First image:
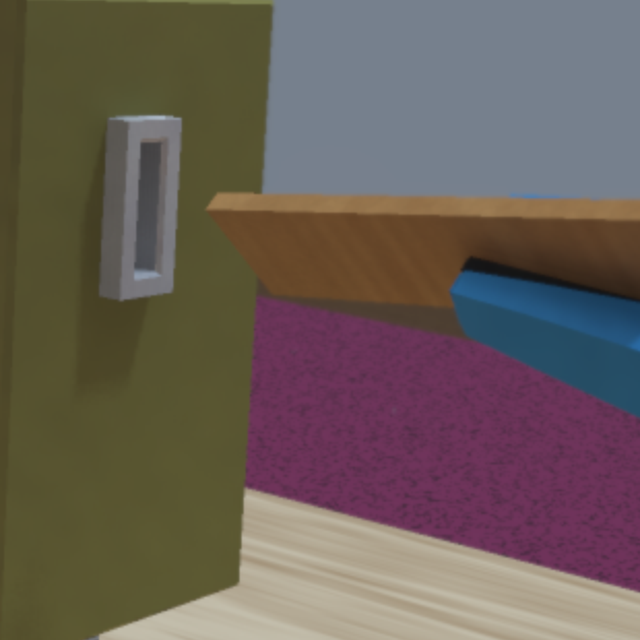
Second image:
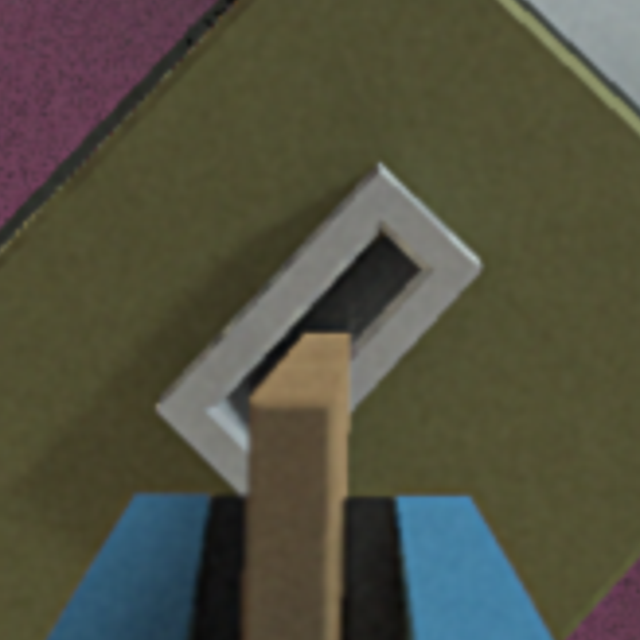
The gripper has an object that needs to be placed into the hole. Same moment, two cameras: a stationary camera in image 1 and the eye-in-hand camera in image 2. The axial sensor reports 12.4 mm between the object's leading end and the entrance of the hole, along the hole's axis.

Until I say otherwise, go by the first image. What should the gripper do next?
Swing the object's tail end 6° toward the bottom of the picture and 9° to the far side, pivoting on its tip. Roll it 43° clockwise, as seen from its tail end. Shift the object 0.0023 m toward the top of the picture and 0.0041 m to the near side. Then push it straight in.
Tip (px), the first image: (244, 244)
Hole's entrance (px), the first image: (151, 208)
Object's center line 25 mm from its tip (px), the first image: (392, 251)
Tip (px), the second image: (325, 462)
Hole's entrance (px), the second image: (320, 339)
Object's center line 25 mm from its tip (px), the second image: (316, 511)
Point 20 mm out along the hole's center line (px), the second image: (317, 419)
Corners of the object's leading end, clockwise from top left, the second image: (306, 332), (349, 333), (346, 598), (301, 597)
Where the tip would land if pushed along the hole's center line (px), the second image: (326, 409)
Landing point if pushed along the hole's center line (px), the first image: (169, 230)
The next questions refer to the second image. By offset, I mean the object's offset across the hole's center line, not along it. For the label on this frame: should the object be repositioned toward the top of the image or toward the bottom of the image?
Top
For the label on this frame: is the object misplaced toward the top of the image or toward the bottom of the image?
Bottom
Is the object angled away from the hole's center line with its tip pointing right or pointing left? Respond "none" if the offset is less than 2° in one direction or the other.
none
